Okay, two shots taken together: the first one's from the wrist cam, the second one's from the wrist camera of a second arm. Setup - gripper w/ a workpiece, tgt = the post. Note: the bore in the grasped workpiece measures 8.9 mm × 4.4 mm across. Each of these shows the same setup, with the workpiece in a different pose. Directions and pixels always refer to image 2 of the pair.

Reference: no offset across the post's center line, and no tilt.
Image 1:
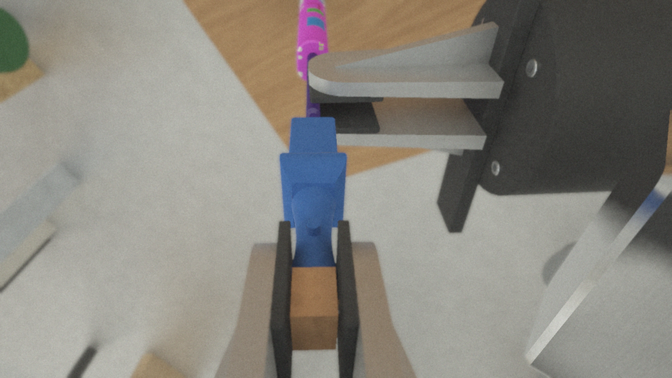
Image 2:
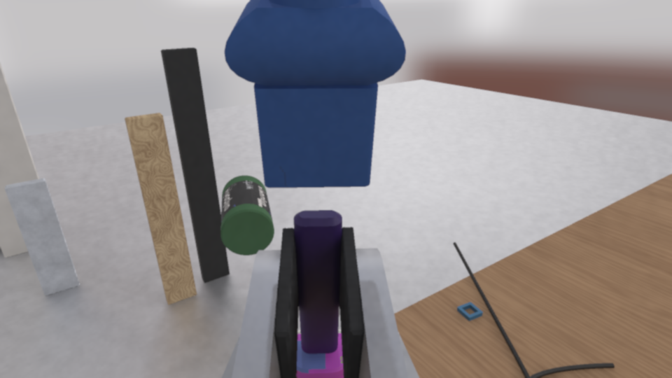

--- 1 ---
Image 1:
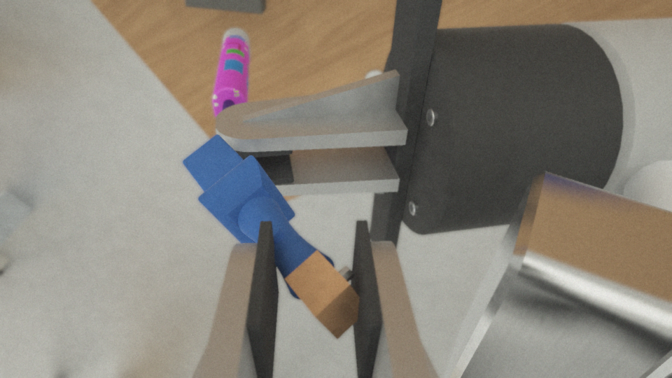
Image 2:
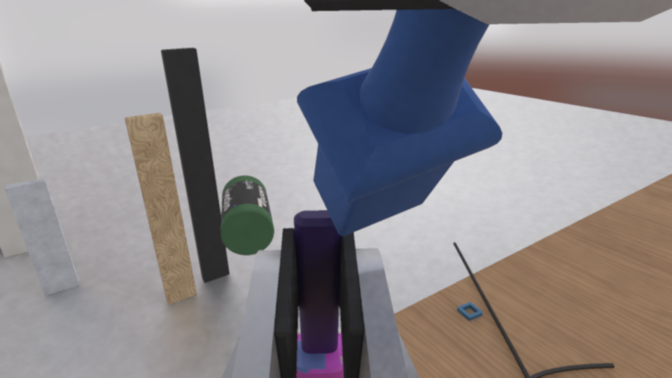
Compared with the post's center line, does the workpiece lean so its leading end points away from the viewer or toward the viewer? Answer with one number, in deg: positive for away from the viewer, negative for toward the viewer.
+27

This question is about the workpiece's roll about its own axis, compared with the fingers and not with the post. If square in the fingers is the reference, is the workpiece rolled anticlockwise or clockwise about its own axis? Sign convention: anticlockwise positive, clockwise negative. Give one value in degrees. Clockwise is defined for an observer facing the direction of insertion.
+26

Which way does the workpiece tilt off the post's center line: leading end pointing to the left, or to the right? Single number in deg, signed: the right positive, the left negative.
-6

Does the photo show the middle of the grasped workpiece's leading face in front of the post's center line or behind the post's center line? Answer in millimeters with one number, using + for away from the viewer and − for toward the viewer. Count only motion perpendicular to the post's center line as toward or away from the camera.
+0.4

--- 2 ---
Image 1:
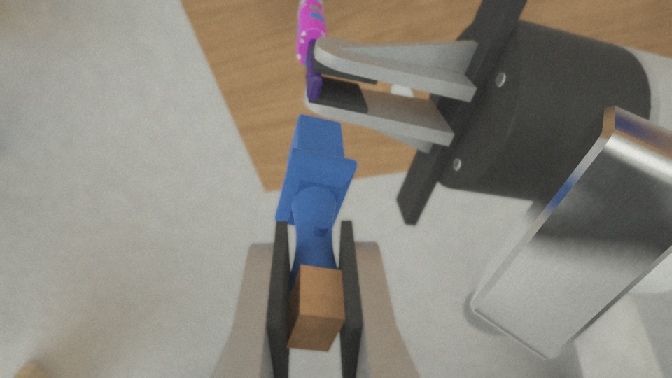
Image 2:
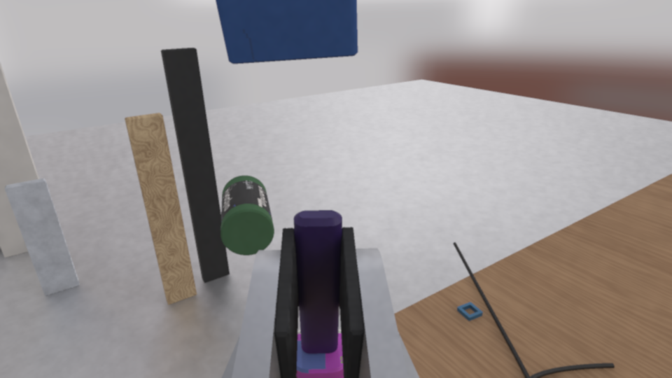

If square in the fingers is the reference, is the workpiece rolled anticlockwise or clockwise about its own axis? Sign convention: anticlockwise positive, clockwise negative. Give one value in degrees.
-14

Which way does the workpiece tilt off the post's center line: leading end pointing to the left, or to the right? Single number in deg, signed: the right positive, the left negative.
+4

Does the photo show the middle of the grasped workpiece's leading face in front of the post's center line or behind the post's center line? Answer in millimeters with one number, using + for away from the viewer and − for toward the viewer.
+0.4

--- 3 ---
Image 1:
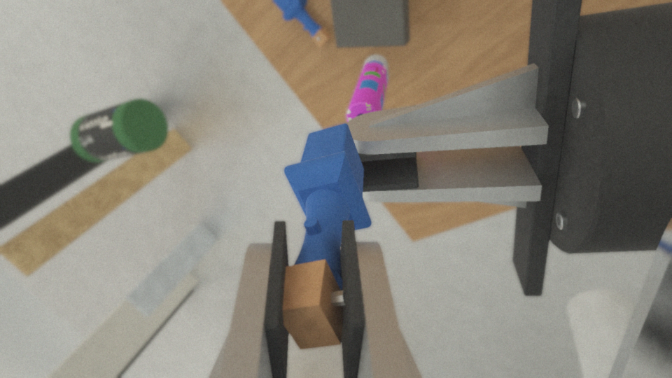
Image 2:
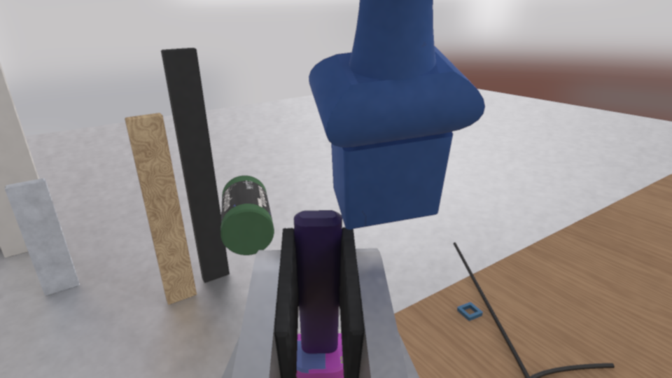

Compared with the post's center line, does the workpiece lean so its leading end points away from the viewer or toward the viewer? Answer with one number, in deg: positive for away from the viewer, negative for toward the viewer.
+5

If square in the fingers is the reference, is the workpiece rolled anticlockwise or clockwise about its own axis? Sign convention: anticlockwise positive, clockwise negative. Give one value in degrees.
+21

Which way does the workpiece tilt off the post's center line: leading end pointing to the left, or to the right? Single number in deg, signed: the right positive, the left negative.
+3

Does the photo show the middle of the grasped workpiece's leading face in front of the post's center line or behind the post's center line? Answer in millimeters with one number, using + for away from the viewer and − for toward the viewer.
+1.8
